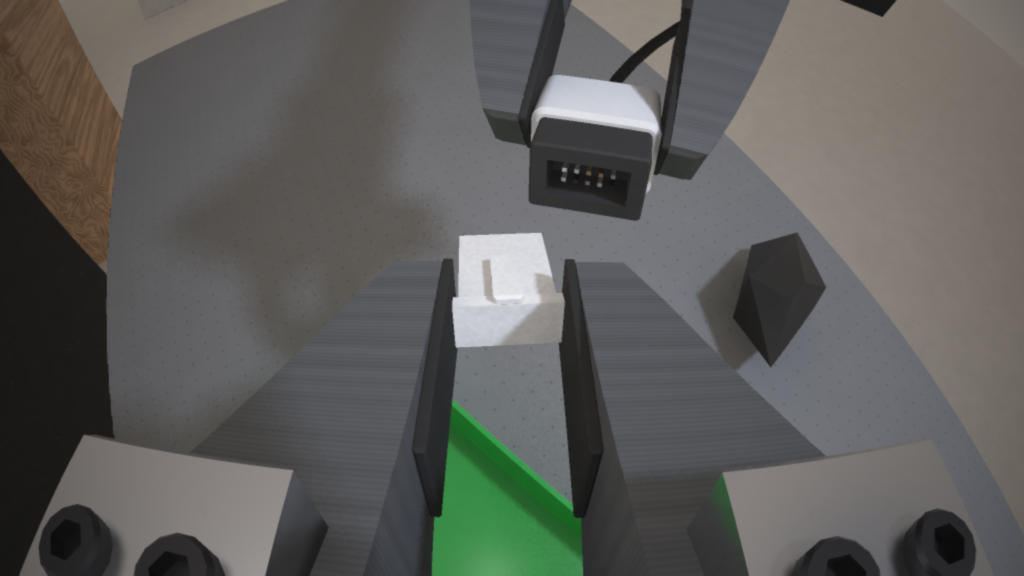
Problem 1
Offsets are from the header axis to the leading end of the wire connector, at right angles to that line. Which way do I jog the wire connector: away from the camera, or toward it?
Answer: toward

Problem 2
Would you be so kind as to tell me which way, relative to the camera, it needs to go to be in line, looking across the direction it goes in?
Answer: Toward the camera

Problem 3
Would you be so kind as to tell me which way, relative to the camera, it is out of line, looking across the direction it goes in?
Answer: Away from the camera

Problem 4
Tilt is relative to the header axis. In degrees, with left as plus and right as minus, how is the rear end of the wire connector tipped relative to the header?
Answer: -15°

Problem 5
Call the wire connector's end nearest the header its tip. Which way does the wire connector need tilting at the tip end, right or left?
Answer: Right

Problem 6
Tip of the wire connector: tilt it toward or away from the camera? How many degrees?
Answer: Toward, 16°

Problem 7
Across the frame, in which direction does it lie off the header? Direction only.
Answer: left

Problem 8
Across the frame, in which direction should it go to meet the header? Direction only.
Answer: right
